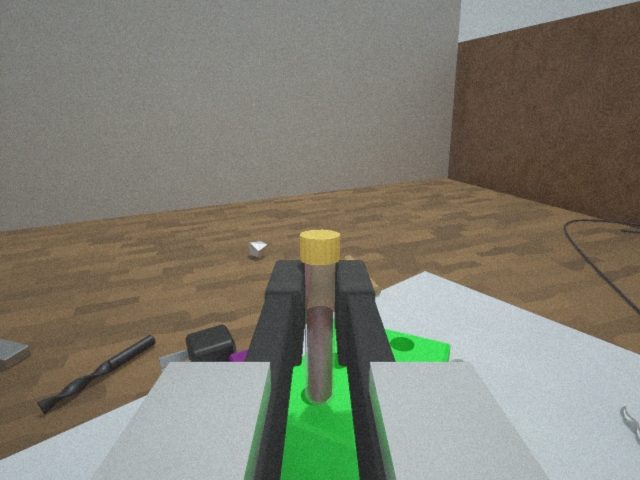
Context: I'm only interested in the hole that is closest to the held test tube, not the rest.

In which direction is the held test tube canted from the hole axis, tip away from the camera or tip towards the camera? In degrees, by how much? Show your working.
If it were straight, the held test tube would be seen about 47° from end-on
It's seen about 52° from end-on
Its top leans 52 - 47 = 5° away from the camera, so its tip points towards the camera
=> 5° towards
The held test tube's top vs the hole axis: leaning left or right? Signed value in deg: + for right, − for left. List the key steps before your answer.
Tip at [319, 396]
50 mm back along its center line: [319, 278]
If it were straight, that would be at [314, 283]
The difference has a component of 6.3 px right
At about 2.79 px/mm, that's 6.3 / 2.79 = 2.3 mm
Its top leans asin(2.3 / 50) = 3° that way, so its tip points left
=> 3
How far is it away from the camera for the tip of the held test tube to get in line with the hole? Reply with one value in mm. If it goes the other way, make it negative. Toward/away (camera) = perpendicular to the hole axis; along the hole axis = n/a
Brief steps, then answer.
Tip at [319, 396], hole at [314, 394]
Gap along the axis ≈ 6.3 mm
Pushed straight in, it lands at [320, 408]
Its miss has a component of 14.3 px towards the camera
Scale that way ≈ 1.81 px/mm
Offset = 14.3 / 1.81 = 7.9 mm
=> 7.9
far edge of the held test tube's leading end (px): [319, 388]
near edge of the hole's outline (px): [315, 405]
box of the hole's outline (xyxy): [300, 384, 329, 405]
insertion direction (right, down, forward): [0.04, 0.94, 0.35]
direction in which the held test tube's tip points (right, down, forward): [0.00, 0.97, 0.26]
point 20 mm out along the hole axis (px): [312, 355]
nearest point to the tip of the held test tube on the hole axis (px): [314, 382]
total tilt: 6°
